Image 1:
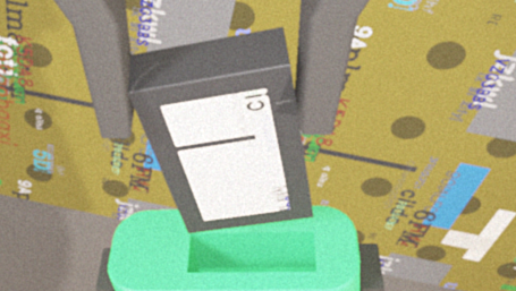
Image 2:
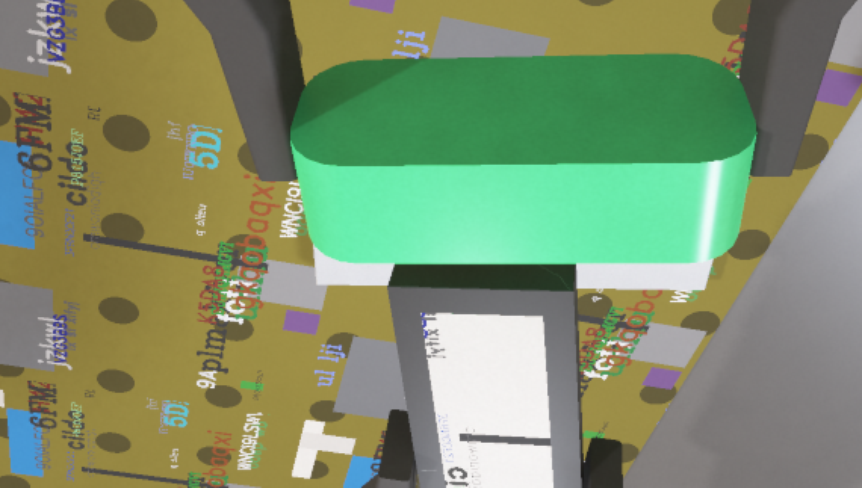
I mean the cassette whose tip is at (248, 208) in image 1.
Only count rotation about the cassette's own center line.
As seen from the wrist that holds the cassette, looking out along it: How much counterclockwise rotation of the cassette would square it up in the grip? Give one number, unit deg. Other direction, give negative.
-2.6

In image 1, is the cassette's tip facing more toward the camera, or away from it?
away
